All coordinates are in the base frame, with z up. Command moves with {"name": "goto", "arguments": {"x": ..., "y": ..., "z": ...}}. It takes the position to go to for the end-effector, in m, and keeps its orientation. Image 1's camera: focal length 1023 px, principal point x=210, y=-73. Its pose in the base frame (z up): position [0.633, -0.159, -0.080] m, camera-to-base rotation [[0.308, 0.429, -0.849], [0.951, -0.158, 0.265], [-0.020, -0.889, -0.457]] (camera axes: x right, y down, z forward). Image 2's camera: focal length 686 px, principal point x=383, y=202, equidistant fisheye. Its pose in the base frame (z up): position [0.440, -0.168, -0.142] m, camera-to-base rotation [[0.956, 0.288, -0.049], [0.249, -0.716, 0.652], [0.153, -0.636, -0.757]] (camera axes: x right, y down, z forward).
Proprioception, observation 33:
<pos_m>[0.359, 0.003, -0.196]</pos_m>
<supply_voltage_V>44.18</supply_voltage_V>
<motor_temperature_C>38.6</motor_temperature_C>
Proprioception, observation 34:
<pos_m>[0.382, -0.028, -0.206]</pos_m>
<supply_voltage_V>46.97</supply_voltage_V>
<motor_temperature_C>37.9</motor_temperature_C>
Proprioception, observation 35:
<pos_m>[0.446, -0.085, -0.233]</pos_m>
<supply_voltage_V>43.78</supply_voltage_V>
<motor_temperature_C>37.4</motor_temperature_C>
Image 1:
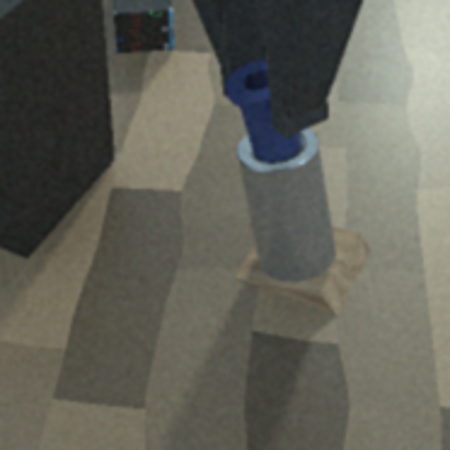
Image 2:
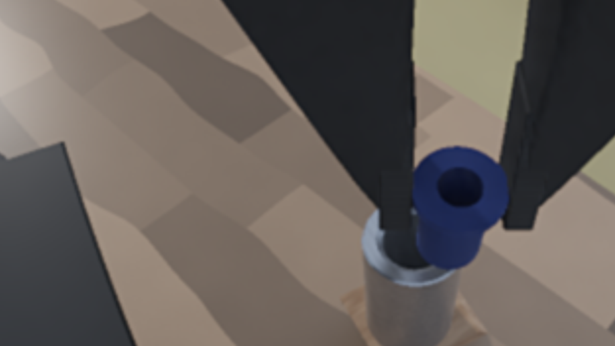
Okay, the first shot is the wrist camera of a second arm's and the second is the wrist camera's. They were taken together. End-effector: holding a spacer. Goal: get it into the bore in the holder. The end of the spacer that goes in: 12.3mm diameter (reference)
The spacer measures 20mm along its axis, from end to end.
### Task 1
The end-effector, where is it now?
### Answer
[0.446, -0.085, -0.233]
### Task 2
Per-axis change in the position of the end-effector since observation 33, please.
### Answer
[0.087, -0.088, -0.037]
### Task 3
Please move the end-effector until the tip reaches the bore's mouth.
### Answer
{"name": "goto", "arguments": {"x": 0.440, "y": -0.082, "z": -0.239}}
